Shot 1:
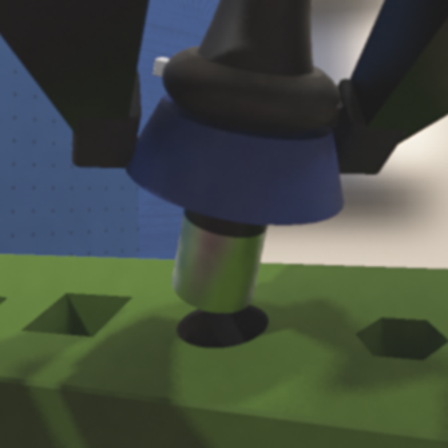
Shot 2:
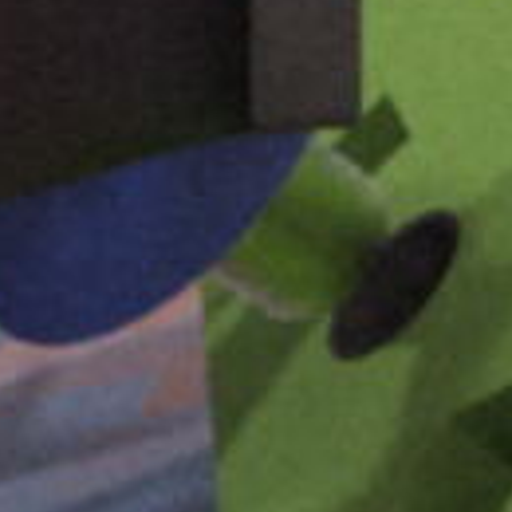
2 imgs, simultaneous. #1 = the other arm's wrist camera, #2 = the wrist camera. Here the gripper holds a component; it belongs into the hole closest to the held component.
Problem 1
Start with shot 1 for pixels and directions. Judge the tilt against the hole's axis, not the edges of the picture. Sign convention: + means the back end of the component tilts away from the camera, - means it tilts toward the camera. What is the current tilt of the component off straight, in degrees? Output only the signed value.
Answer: -6
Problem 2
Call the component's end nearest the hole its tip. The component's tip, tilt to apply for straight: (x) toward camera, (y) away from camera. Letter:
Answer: x
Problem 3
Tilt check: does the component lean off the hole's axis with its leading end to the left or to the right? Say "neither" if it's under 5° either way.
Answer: left
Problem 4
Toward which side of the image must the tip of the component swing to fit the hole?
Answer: Right
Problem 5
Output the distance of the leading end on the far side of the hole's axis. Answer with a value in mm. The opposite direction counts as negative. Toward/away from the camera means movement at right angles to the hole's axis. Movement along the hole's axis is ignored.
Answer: -1
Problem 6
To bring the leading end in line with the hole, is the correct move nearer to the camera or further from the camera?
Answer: further
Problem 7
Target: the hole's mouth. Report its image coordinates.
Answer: (222,323)
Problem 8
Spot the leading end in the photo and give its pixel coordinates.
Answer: (212,291)
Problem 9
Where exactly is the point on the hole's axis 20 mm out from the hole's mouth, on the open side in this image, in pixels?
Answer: (209,226)
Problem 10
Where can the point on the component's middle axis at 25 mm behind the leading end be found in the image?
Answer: (234,168)
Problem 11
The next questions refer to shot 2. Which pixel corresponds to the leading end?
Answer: (325,247)
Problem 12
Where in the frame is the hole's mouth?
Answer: (393,282)
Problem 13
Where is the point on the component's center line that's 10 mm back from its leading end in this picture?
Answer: (258,199)
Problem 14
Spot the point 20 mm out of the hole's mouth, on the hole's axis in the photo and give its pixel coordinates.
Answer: (245,160)
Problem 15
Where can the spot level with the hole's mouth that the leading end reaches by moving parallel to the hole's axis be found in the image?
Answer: (380,292)
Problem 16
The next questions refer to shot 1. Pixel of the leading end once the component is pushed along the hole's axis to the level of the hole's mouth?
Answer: (217,328)
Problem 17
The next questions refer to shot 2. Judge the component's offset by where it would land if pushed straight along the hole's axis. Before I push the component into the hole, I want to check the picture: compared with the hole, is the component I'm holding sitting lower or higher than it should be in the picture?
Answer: lower
